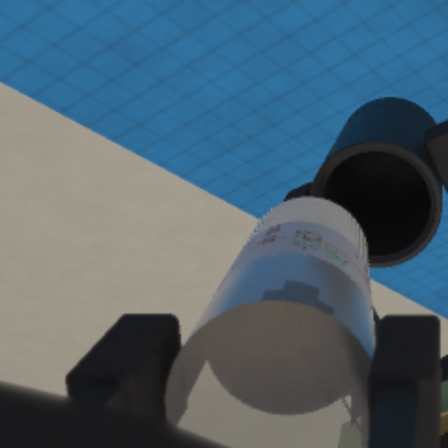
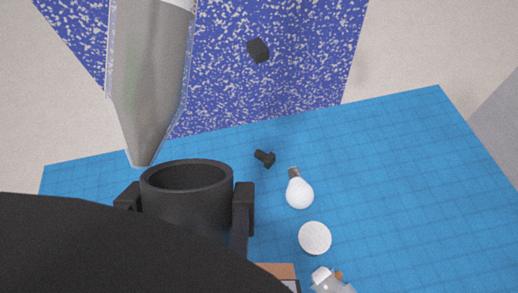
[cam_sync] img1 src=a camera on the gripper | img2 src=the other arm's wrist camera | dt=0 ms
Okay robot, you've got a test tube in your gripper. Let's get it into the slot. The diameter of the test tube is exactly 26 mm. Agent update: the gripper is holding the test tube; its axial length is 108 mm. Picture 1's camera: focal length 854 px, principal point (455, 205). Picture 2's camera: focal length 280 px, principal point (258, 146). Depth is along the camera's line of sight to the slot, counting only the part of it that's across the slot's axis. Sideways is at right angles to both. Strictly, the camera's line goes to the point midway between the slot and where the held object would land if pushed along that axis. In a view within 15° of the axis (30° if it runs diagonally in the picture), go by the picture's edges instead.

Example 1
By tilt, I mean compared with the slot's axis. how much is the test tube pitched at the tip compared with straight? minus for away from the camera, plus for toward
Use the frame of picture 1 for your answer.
-9°

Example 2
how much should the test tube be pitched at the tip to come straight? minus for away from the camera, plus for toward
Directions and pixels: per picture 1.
+9°

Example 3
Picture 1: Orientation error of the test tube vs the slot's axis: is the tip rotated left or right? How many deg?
Left, 3°

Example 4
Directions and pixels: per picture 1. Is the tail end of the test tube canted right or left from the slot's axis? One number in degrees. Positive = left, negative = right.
-3

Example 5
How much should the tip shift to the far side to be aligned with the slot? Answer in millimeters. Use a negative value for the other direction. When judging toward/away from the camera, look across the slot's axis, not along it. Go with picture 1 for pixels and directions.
-12
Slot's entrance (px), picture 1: (375, 206)
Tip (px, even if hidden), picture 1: (313, 234)
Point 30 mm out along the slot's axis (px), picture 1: (364, 246)
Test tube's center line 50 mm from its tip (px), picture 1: (301, 285)
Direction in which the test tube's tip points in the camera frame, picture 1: [-0.12, -0.16, 0.98]
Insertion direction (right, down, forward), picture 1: [-0.01, -0.29, 0.96]
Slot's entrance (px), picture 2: (188, 172)
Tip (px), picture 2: (141, 166)
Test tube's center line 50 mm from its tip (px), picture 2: (154, 21)
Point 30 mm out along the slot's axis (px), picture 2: (183, 88)
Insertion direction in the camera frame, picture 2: [-0.02, 0.96, 0.28]
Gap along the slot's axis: 2 mm
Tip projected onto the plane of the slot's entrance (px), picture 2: (141, 171)
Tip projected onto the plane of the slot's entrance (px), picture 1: (314, 232)

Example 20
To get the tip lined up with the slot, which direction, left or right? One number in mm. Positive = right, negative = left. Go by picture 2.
+16

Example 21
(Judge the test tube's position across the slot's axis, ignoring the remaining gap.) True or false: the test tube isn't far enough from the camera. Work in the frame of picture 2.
False

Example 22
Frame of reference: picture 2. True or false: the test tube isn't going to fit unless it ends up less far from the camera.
True
